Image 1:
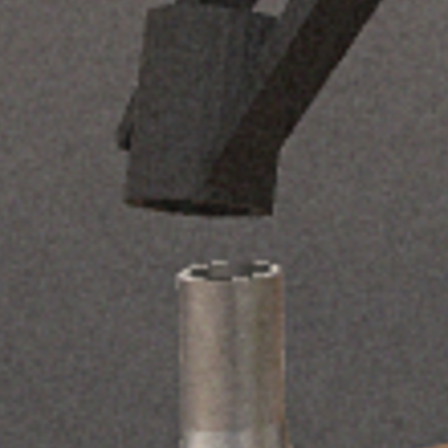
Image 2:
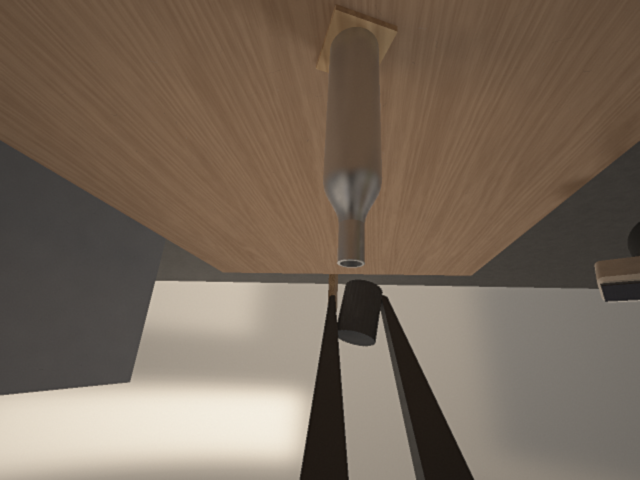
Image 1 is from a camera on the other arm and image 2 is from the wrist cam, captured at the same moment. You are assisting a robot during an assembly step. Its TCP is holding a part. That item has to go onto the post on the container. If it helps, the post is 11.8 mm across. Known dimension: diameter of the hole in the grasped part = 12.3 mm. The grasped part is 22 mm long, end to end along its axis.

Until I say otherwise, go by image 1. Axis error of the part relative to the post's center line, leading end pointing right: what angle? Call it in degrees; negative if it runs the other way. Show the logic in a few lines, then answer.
Leading end at [198, 207]
20 mm back along its center line: [218, 38]
If it were straight, that would be at [193, 35]
The difference has a component of 24.0 px right
At about 9.17 px/mm, that's 24.0 / 9.17 = 2.6 mm
Its back end leans asin(2.6 / 20) = 7° that way, so its leading end points left
Final answer: -7

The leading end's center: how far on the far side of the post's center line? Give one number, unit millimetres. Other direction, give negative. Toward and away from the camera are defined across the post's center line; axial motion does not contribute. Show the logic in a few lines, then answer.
Image 1: leading end at [198, 207], post at [230, 270]
Image 2: leading end at [363, 289], post at [351, 263]
Let g be the gap along the axis, d the offset away from image 1's camera, and s the offset to the right in image 1
s ≈ -3.3 mm
In image 1 it looks 7.4 mm out along the axis: 0.98 g + 0.18 d = 7.4
In image 2 it looks 5.7 mm across the axis (right is positive): -0.85 d + 0.52 s = 5.7
Solving: g = 9.2 mm, d = -8.7 mm
Final answer: -8.7

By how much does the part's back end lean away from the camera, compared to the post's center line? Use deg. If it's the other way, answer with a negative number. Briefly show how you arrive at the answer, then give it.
If it were straight, the part would be seen about 81° from end-on
It's seen about 97° from end-on
Its back end leans 97 - 81 = 16° farther from the camera, so its leading end points closer to the camera
Final answer: 16

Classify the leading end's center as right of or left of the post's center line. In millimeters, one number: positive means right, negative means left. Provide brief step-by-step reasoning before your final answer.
Leading end at [198, 207], post at [230, 270]
Gap along the axis ≈ 9.1 mm
Pushed straight on, it lands at [200, 285]
Its miss has a component of 30.1 px left
Scale that way ≈ 9.04 px/mm
Offset = 30.1 / 9.04 = 3.3 mm
Final answer: -3.3

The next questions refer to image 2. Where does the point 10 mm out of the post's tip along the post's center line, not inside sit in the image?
[350, 286]

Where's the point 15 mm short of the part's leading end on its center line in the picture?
[357, 321]

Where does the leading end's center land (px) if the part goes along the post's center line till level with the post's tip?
[363, 268]

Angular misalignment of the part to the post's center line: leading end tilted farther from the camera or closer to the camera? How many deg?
15° farther

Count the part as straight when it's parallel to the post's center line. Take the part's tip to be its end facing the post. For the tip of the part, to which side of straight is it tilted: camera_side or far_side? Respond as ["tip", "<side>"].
["tip", "far_side"]

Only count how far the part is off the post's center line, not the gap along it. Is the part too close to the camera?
No.

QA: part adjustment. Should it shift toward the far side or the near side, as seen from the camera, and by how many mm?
Near side, 7.5 mm
